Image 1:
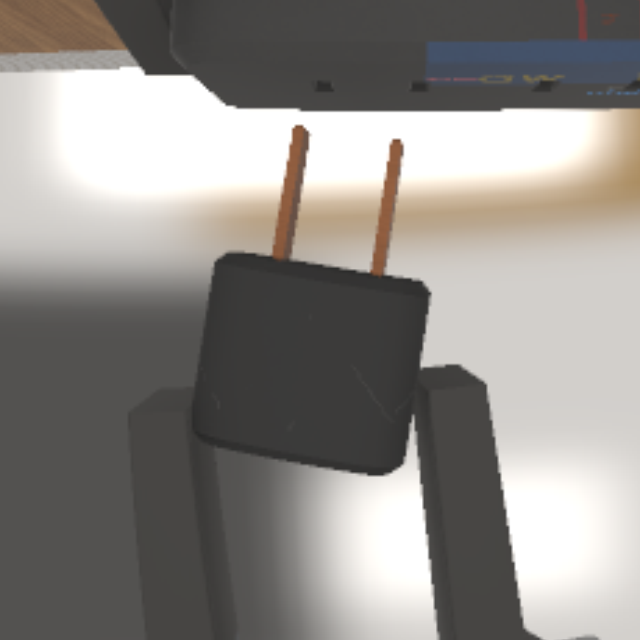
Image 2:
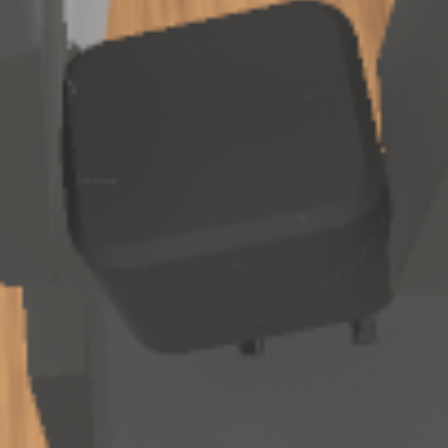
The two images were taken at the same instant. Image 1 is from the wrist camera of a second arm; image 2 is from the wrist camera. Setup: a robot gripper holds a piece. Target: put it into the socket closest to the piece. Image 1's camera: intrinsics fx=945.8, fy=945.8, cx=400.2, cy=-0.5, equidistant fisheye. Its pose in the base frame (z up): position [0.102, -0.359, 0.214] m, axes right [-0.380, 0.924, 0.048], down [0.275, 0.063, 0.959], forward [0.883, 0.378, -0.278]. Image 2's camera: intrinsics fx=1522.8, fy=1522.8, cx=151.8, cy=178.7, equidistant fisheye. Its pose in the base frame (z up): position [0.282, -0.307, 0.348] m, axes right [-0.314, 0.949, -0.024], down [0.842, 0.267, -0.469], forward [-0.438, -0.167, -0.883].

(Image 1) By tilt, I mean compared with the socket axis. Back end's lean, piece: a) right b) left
b
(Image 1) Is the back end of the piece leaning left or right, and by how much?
Left, 8°
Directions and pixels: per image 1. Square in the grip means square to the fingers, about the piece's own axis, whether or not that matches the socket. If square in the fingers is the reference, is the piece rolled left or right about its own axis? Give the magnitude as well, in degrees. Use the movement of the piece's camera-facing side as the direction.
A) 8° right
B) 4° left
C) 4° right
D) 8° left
D
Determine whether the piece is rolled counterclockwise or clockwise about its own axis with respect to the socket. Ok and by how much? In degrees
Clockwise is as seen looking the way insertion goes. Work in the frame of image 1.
counterclockwise, 2°
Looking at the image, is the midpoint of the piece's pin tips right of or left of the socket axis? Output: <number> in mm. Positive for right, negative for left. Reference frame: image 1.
-2.7
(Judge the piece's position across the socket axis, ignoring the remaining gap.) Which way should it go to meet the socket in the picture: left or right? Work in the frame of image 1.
Right
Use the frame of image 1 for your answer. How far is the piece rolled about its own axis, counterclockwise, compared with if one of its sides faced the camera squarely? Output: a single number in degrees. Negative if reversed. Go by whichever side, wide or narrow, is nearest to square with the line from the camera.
7
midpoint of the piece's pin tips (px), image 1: [350, 134]
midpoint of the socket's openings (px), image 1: [371, 86]
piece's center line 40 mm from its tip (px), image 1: [303, 434]
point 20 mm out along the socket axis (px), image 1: [370, 239]
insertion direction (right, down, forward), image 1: [0.00, -0.96, 0.27]
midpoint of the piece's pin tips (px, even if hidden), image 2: [281, 302]
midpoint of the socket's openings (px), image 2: [305, 318]
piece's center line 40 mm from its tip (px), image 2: [214, 131]
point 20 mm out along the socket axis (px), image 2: [309, 244]
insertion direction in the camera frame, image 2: [0.07, 0.45, 0.89]
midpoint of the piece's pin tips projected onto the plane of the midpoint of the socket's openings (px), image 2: [281, 323]
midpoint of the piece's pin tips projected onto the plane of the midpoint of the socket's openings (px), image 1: [350, 87]
